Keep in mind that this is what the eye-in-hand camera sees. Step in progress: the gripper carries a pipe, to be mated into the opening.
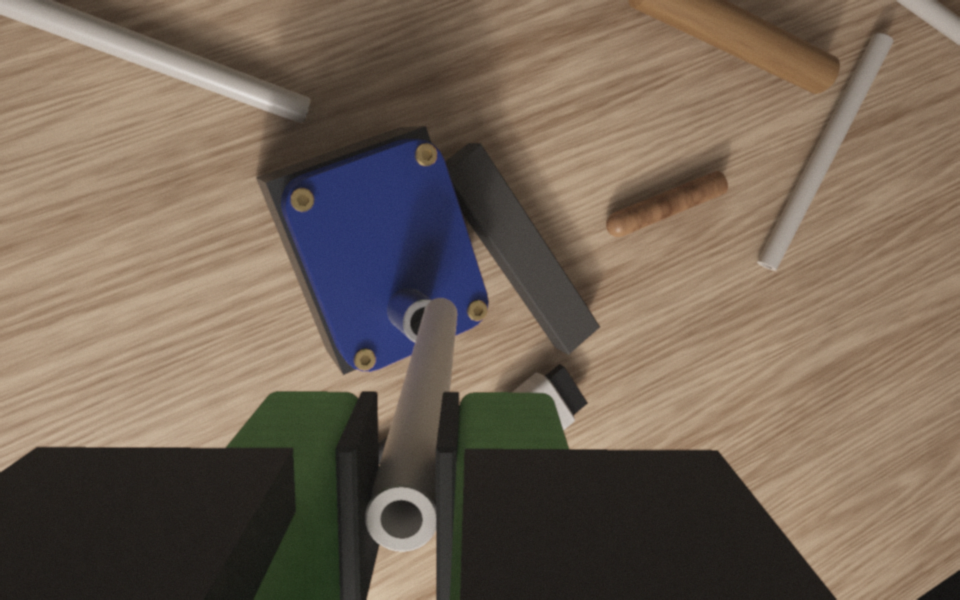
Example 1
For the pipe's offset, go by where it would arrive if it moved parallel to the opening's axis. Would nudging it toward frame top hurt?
Yes
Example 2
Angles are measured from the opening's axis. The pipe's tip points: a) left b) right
b
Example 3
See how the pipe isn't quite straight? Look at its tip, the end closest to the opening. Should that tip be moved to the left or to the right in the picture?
Left
